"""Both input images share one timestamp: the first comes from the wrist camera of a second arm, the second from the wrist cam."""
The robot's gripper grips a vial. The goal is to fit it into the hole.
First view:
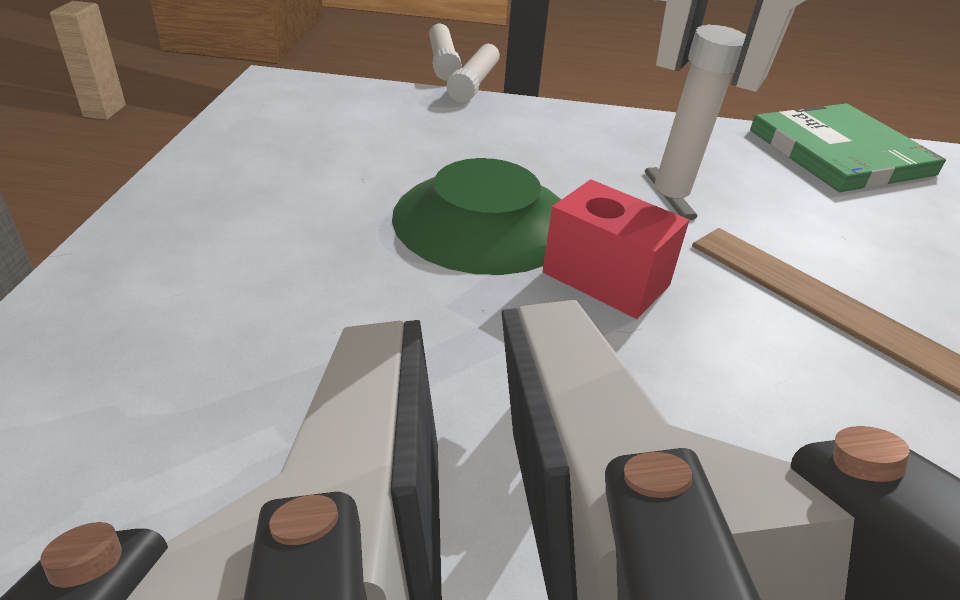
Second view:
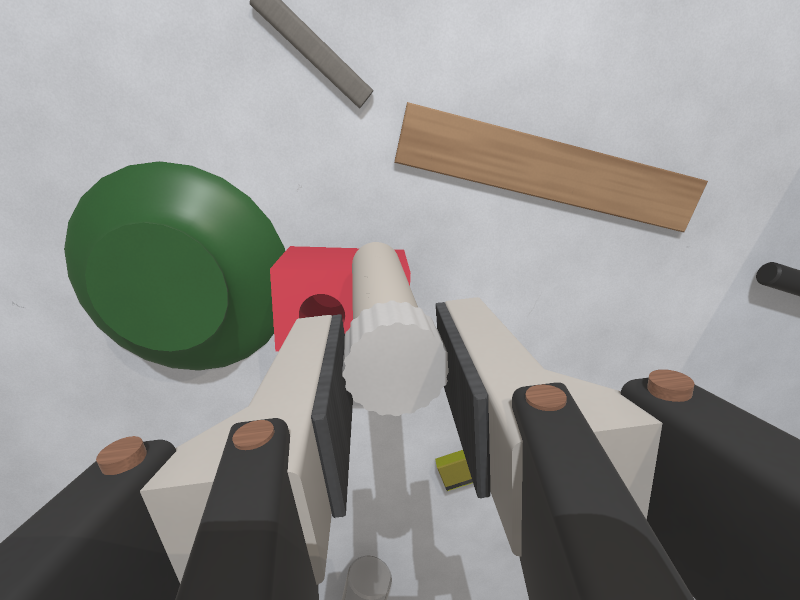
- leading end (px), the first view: [672, 189]
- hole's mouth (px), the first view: [605, 207]
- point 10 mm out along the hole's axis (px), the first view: [609, 188]
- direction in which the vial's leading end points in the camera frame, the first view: [-0.09, 0.73, 0.67]
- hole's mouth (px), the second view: [322, 315]
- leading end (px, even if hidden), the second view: [375, 264]
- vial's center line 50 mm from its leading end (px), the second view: [388, 326]
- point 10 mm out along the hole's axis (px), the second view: [318, 326]
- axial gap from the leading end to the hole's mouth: 7.8 mm
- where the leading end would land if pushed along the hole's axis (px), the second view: [375, 258]
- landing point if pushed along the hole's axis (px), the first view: [668, 204]

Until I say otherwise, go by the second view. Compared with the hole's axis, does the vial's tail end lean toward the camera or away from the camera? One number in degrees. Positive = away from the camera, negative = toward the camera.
0.7

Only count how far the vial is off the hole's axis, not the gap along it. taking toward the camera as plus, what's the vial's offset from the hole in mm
+25.9 mm

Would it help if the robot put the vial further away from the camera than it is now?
Yes

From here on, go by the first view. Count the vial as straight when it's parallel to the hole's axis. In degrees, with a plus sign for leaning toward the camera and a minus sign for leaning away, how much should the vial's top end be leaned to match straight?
-2.4°

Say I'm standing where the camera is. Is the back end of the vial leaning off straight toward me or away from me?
Toward
